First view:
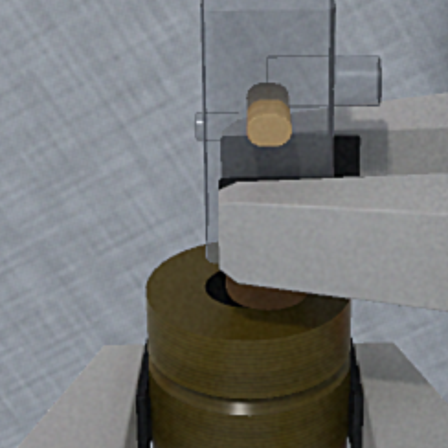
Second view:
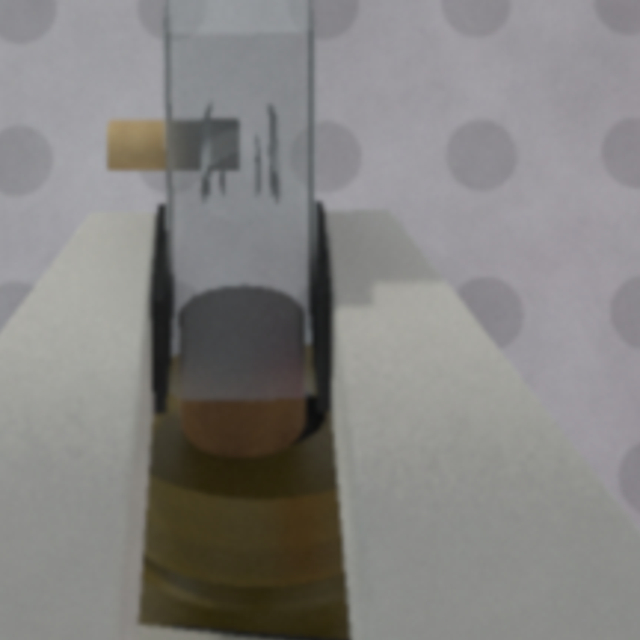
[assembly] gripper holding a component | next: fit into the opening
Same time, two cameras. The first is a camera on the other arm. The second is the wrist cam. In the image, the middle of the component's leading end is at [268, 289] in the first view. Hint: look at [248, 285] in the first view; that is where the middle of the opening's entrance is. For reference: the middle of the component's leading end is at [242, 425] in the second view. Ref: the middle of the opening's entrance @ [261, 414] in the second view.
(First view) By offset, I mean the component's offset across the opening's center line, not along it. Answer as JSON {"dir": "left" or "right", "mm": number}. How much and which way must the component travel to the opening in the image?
{"dir": "left", "mm": 2}

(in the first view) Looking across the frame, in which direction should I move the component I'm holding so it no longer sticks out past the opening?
To the left.

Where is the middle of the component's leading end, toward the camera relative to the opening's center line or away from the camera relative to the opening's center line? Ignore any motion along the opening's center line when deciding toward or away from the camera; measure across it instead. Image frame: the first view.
toward
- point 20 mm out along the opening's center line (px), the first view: [247, 110]
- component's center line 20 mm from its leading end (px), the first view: [267, 112]
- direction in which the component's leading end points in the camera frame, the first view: [0.01, 0.93, 0.36]
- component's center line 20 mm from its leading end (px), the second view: [240, 166]
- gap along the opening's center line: 0 mm
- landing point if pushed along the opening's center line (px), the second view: [242, 429]
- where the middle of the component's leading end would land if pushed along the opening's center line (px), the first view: [268, 292]
